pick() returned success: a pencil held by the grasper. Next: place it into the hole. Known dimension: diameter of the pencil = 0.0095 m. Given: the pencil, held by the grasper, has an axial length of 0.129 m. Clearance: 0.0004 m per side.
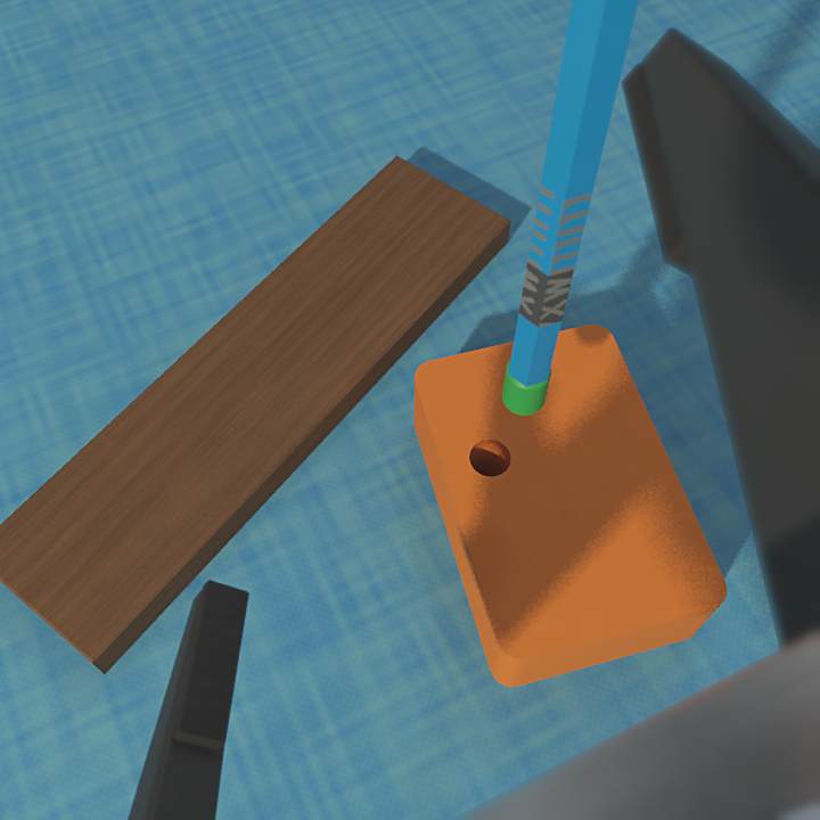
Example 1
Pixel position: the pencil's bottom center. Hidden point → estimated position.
(523, 399)
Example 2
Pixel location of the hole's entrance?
(490, 457)
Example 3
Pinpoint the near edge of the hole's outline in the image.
(486, 476)
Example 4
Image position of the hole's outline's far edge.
(493, 440)
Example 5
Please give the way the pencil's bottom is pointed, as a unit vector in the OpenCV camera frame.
[0.00, 0.50, 0.87]
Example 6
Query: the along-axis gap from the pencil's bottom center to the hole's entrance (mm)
28
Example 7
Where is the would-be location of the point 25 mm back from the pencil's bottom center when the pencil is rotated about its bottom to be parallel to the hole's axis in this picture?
(536, 334)
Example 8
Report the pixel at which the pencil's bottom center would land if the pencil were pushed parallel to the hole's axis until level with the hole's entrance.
(511, 456)
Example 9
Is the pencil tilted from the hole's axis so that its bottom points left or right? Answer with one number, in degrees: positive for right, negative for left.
0
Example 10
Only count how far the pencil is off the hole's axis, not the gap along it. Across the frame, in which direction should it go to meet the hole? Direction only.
left
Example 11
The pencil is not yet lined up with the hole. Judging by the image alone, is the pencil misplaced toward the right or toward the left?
Toward the right
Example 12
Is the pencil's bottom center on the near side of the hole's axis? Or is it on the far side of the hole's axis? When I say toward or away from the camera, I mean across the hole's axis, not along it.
far side
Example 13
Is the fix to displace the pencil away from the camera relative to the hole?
No
